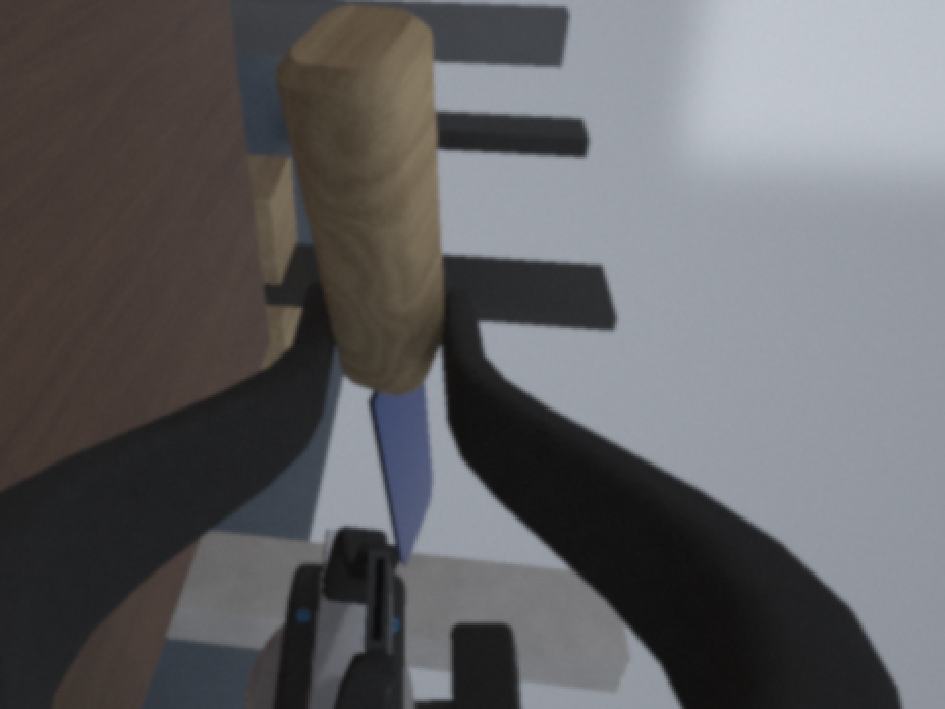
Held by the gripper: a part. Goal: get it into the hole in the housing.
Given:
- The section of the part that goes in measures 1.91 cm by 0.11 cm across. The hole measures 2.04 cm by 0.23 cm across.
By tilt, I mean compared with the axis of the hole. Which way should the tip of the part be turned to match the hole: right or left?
Left
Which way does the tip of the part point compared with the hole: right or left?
Right
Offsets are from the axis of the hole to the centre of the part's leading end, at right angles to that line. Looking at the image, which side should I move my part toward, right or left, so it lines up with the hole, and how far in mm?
Left, 10.6 mm
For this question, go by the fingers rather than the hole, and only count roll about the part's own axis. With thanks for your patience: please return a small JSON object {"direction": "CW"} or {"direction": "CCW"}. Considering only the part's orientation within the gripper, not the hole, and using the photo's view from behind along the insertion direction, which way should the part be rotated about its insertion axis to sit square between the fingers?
{"direction": "CCW"}
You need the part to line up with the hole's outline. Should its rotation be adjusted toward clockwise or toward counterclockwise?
It should be adjusted toward counterclockwise.
